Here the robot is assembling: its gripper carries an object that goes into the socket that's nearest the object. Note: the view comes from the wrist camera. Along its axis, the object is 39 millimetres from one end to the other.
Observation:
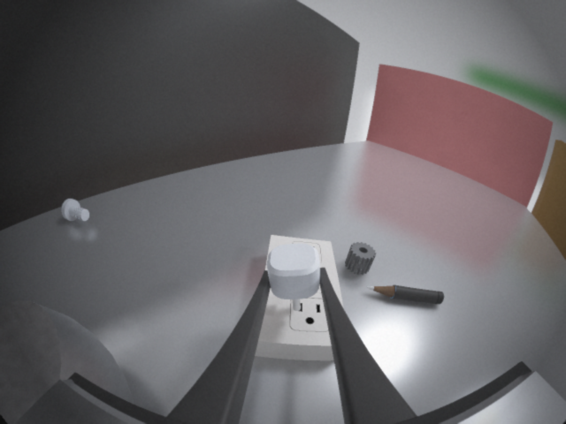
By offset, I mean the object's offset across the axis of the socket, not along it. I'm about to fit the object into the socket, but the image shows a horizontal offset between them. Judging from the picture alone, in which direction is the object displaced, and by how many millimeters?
Left, 10.5 mm.
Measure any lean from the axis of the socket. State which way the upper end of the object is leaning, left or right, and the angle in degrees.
Left, 12 degrees
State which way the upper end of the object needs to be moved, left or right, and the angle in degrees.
Right, 12 degrees
